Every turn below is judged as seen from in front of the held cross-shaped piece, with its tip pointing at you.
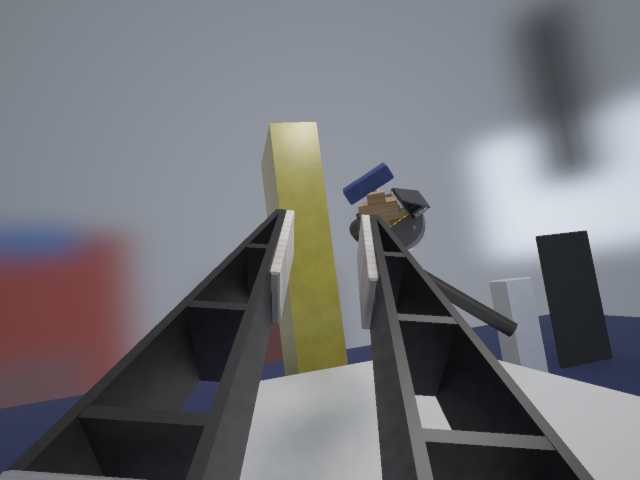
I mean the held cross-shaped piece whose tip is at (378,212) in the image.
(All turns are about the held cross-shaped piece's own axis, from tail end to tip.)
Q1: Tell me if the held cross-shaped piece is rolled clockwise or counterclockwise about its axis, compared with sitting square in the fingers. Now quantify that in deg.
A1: 26 degrees clockwise
